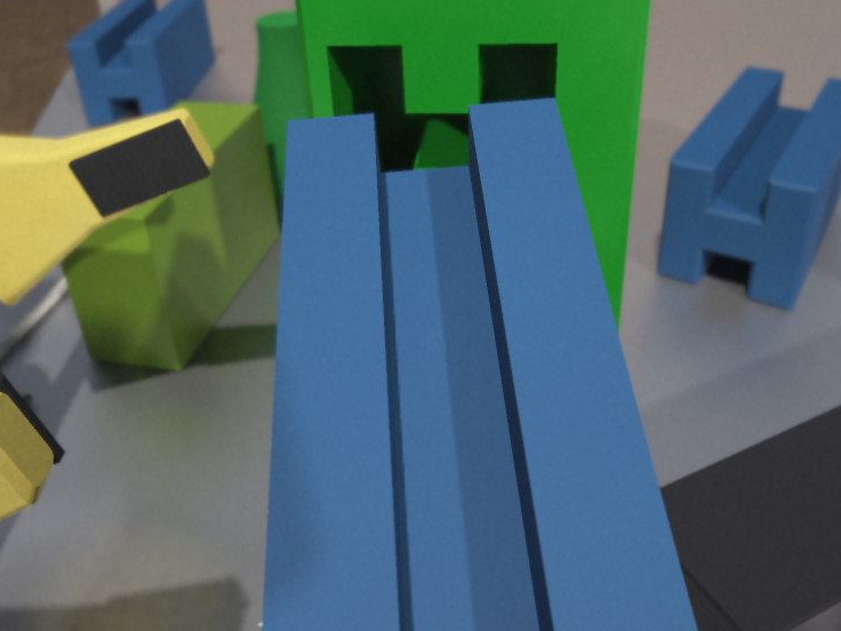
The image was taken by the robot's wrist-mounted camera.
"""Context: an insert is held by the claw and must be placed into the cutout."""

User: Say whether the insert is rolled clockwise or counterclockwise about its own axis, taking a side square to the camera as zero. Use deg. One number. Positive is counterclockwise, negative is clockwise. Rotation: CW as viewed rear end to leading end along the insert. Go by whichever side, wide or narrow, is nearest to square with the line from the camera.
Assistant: -2
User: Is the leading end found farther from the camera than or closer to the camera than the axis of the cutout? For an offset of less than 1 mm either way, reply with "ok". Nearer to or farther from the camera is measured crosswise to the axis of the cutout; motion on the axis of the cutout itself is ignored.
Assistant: ok
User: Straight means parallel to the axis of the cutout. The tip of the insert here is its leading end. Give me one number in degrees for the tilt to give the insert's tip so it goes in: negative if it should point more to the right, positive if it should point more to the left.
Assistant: -13°
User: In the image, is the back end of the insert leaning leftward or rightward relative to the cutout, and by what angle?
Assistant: Rightward, 13°
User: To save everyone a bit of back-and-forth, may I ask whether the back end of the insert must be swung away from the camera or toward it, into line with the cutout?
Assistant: Toward
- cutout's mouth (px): (443, 150)
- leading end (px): (425, 193)
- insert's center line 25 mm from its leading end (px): (438, 316)
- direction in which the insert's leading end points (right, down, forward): [-0.06, -0.76, 0.65]
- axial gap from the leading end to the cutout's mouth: 18 mm
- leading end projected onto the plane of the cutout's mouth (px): (435, 147)
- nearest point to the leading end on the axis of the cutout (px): (434, 196)
